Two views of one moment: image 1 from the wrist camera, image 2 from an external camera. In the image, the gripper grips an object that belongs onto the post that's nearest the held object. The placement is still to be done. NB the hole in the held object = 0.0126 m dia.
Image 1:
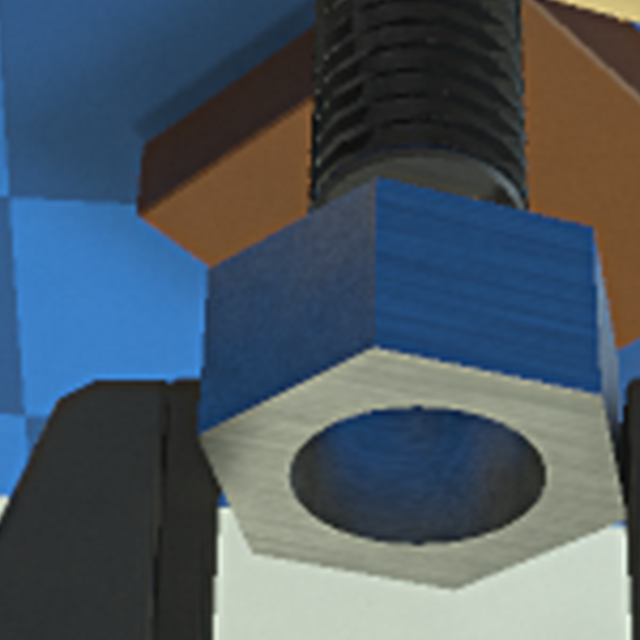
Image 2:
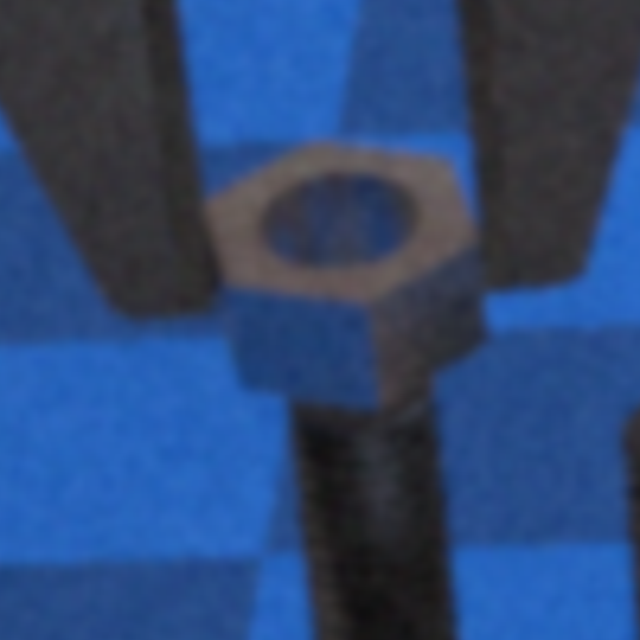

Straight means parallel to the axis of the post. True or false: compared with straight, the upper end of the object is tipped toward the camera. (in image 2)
True

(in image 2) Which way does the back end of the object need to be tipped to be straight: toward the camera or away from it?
The back end needs to be tipped away from the camera.
